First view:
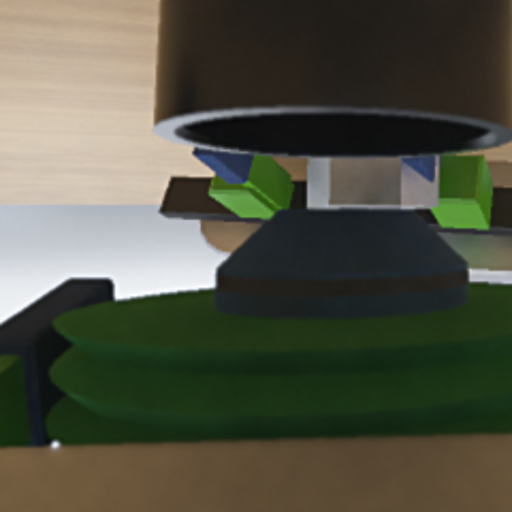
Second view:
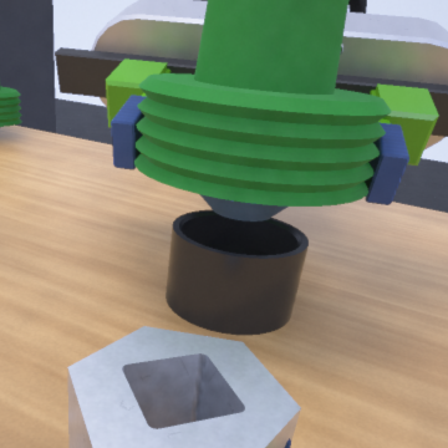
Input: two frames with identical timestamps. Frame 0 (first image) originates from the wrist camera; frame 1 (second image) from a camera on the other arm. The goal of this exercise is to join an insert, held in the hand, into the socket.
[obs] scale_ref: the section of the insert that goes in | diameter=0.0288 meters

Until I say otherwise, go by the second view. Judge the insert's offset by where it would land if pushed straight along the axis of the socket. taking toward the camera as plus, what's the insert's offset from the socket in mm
+6 mm
